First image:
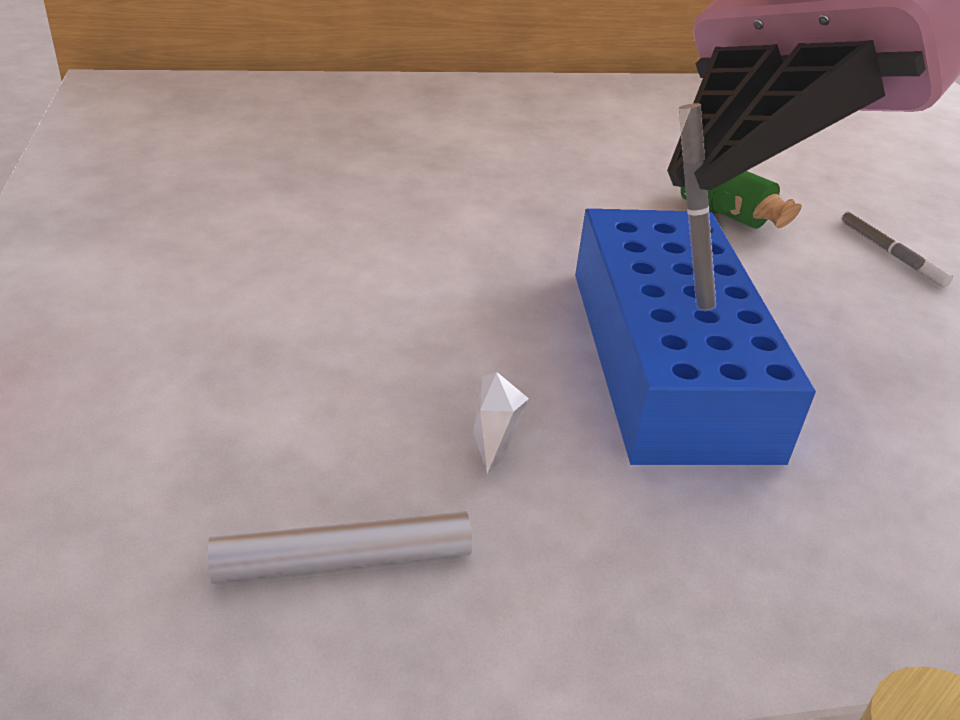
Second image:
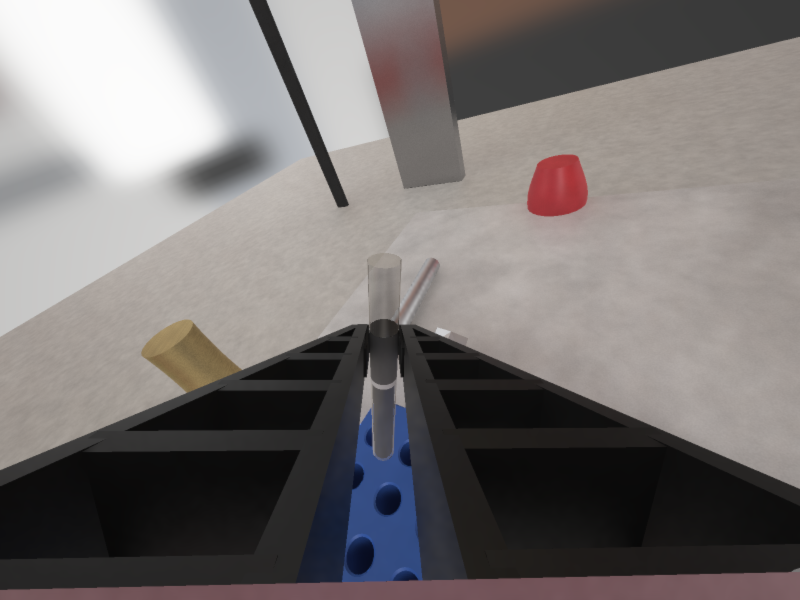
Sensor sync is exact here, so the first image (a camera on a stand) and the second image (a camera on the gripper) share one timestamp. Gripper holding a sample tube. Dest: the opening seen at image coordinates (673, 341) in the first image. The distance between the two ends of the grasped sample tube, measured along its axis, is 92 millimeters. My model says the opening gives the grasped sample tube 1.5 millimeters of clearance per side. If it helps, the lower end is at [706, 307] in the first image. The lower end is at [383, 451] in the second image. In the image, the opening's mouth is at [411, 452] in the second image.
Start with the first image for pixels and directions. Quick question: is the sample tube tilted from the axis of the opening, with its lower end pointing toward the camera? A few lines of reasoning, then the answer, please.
If it were straight, the sample tube would be seen about 58° from end-on
It's seen about 66° from end-on
Its tail end leans 66 - 58 = 8° away from the camera, so its lower end points toward the camera
So: yes

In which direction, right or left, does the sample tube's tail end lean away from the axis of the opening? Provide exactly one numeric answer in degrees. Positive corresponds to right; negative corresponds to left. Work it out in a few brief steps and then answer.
Lower end at [706, 307]
50 mm back along its center line: [697, 203]
If it were straight, that would be at [732, 210]
The difference has a component of 35.5 px left
At about 2.36 px/mm, that's 35.5 / 2.36 = 15.0 mm
Its tail end leans asin(15.0 / 50) = 17° that way, so its lower end points right
So: -17
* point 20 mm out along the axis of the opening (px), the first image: [682, 306]
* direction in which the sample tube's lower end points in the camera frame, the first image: [0.18, 0.89, 0.42]
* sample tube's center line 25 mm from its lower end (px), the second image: [383, 416]
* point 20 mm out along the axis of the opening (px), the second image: [399, 432]
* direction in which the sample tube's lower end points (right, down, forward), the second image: [-0.02, 0.83, 0.56]
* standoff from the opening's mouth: 21.0 mm
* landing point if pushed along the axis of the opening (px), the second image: [396, 471]
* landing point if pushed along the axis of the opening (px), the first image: [696, 344]

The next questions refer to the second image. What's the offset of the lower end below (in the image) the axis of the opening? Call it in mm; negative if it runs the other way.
+7.8
